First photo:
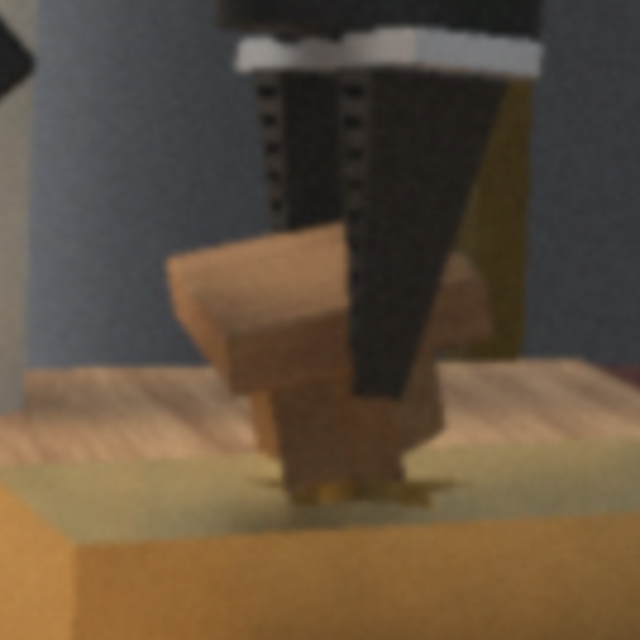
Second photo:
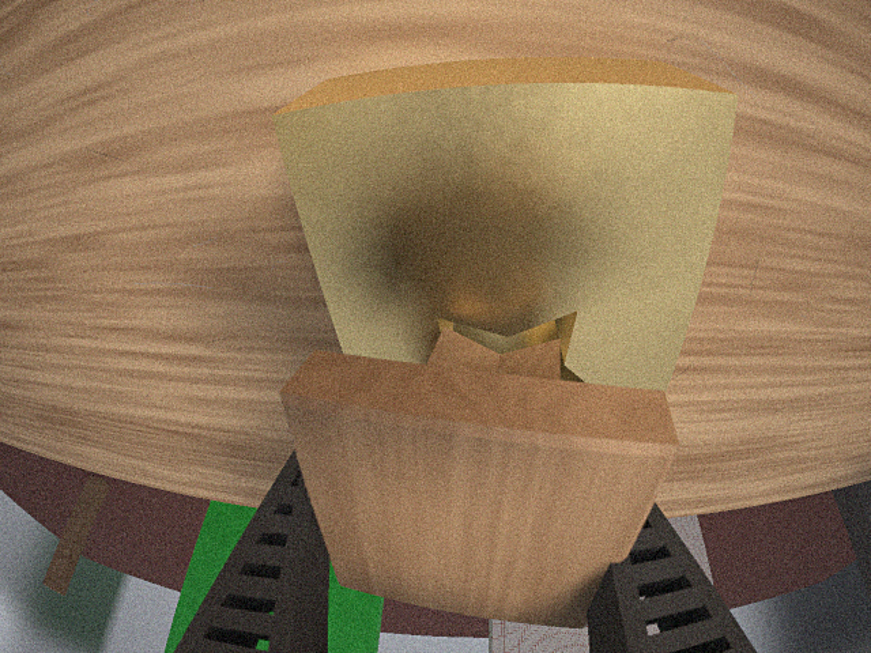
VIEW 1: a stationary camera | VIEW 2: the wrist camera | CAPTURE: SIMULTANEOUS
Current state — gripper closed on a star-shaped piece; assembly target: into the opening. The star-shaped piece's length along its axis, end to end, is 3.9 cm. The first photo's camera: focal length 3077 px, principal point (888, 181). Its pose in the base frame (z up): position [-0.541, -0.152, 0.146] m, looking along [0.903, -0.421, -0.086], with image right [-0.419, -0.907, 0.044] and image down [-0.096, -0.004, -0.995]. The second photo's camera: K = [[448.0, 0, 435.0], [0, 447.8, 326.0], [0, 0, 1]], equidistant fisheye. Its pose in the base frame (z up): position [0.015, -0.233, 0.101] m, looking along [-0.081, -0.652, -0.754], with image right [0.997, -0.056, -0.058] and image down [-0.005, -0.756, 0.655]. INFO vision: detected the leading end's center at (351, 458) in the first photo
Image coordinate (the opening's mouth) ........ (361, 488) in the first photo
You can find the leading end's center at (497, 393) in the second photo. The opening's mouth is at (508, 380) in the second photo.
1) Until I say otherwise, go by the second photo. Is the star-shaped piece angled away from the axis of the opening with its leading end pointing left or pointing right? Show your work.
Leading end at (497, 393)
30 mm back along its center line: (472, 504)
If it were straight, that would be at (502, 526)
The difference has a component of 27.7 px left
At about 6.13 px/mm, that's 27.7 / 6.13 = 4.5 mm
Its back end leans asin(4.5 / 30) = 9° that way, so its leading end points right
=> Right
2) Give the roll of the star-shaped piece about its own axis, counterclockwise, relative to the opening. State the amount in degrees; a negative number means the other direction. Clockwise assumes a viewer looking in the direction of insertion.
-4
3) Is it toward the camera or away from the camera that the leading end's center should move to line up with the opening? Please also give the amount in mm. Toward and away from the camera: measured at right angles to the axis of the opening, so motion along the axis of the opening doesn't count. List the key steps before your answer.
The second photo: leading end at (497, 393), opening at (508, 380)
The first photo: leading end at (351, 458), opening at (361, 488)
Let g be the gap along the axis, d the offset away from the second photo's camera, and s the offset to the right in the second photo
s ≈ -2.4 mm
In the second photo it looks 2.6 mm out along the axis: 0.74 g + 0.67 d + 0.01 s = 2.6
In the first photo it looks -2.0 mm across the axis (right is positive): 0.94 d - 0.35 s = -2.0
Solving: g = 6.3 mm, d = -3.0 mm
=> Away, 3.0 mm
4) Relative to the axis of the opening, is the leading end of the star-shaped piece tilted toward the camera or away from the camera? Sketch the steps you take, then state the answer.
If it were straight, the star-shaped piece would be seen about 50° from end-on
It's seen about 37° from end-on
Its back end leans 50 - 37 = 13° toward the camera, so its leading end points away from the camera
=> Away
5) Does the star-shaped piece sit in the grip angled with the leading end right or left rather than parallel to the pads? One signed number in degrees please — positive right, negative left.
14
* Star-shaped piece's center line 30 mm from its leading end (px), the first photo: (328, 311)
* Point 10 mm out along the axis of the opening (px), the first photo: (362, 436)
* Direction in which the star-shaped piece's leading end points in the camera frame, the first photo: [0.08, 0.94, 0.33]
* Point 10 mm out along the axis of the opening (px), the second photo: (510, 415)
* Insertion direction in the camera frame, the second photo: [0.06, -0.65, 0.75]
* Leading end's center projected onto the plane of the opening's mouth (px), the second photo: (496, 371)
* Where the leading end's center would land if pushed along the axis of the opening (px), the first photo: (350, 491)
